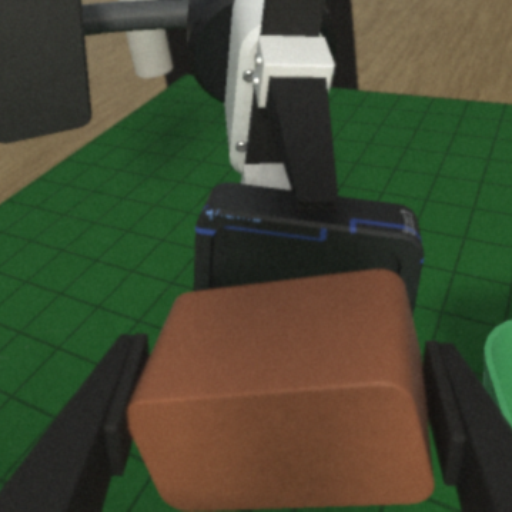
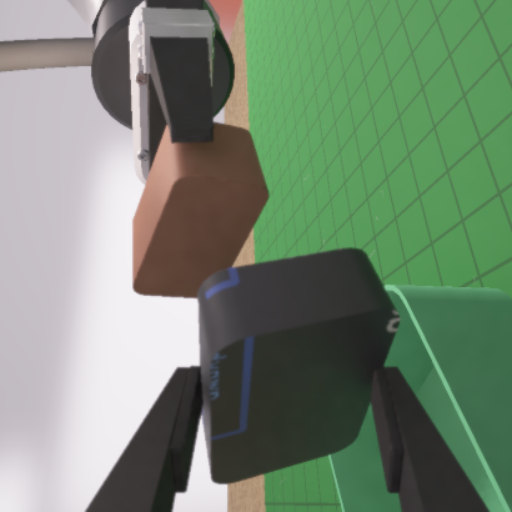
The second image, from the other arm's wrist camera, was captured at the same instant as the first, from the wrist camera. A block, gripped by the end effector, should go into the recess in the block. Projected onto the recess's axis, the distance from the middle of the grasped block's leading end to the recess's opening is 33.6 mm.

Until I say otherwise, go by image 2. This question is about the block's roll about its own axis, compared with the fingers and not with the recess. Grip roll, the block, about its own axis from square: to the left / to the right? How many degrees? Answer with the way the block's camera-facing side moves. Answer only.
right, 16°
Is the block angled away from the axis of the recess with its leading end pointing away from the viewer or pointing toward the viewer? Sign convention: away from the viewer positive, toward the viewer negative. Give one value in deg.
1
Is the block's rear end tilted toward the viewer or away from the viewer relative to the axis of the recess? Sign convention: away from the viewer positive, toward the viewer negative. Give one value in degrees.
-1
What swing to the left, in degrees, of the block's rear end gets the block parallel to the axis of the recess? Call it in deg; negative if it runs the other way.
3
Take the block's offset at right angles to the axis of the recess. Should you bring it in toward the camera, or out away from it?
Out away from it
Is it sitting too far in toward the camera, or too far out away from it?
Too far in toward the camera
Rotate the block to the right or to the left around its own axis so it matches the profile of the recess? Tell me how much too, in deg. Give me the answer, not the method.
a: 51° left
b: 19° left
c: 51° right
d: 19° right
b
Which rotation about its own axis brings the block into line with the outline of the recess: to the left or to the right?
left
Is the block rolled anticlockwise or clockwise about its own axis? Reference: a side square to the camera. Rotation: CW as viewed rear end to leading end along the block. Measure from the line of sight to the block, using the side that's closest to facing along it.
anticlockwise
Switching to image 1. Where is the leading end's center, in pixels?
(295, 332)
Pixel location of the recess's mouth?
(301, 282)
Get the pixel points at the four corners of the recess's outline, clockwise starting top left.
(211, 223), (404, 249), (389, 339), (207, 312)
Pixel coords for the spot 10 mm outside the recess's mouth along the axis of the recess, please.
(298, 307)
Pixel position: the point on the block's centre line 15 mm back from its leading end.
(285, 394)
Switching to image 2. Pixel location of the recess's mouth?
(277, 339)
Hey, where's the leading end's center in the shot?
(198, 244)
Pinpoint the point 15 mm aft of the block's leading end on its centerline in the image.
(193, 206)
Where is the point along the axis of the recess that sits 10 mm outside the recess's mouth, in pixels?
(266, 304)
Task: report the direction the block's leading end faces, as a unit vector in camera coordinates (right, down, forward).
[0.24, 0.60, -0.76]
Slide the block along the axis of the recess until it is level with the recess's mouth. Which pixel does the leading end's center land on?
(220, 353)
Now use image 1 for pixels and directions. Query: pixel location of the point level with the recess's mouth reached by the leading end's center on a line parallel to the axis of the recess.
(308, 239)
